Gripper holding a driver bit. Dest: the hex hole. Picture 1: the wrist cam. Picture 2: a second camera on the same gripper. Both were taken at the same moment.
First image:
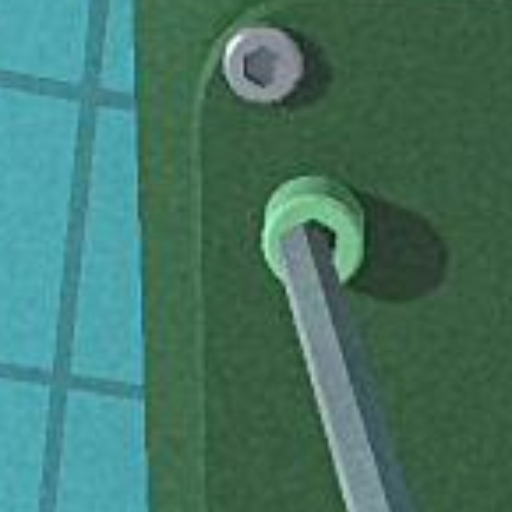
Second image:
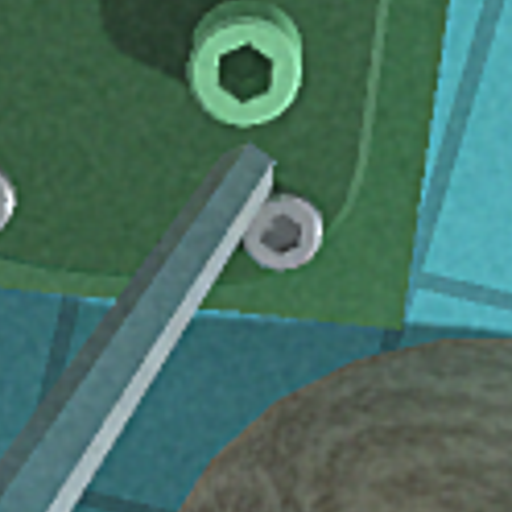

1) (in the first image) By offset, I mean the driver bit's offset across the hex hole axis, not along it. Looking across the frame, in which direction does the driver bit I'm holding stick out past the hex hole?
To the left.

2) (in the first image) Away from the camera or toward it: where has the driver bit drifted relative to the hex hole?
Toward it

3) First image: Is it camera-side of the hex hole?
Yes.

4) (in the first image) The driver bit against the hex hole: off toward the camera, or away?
toward the camera

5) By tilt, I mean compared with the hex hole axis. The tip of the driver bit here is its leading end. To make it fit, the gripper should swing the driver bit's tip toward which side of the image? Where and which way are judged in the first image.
Right

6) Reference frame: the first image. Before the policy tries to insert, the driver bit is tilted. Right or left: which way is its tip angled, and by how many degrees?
Left, 8.4 degrees

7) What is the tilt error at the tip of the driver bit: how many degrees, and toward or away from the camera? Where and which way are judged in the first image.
5.0° toward the camera

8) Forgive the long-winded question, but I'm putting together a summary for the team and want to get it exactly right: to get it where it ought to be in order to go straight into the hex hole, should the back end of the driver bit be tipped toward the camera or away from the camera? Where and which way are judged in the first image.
Toward
